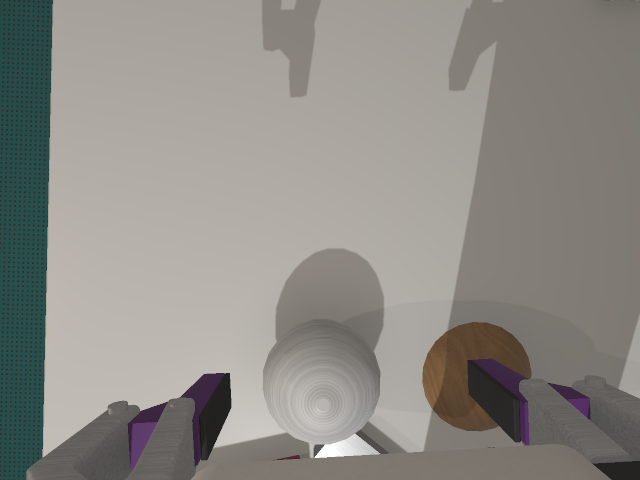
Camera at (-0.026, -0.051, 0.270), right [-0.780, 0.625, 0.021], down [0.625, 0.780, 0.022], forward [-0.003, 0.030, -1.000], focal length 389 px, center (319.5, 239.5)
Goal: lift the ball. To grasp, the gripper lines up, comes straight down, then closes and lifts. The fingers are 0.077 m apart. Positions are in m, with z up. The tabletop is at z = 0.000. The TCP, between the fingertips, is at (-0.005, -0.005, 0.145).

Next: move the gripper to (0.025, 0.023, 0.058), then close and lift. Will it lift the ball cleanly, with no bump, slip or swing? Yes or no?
No
